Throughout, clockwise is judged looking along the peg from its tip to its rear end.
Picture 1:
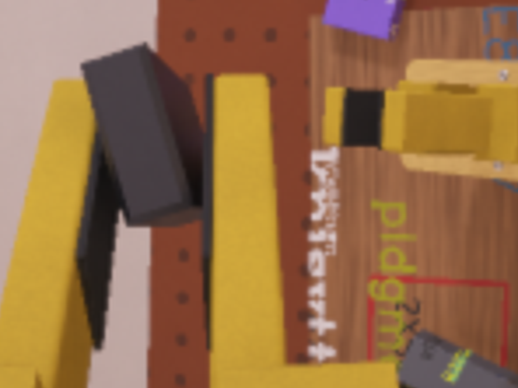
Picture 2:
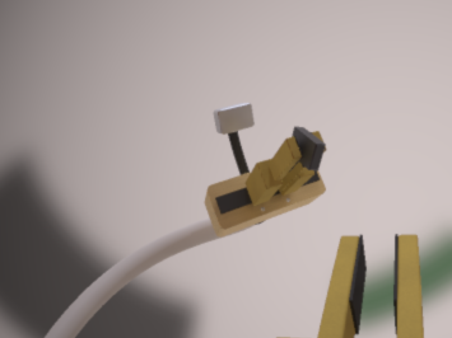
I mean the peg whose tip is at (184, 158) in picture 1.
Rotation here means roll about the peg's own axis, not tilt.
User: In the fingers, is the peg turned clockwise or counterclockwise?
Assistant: Clockwise

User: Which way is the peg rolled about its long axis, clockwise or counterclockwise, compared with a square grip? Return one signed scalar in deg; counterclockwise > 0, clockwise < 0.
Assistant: -16
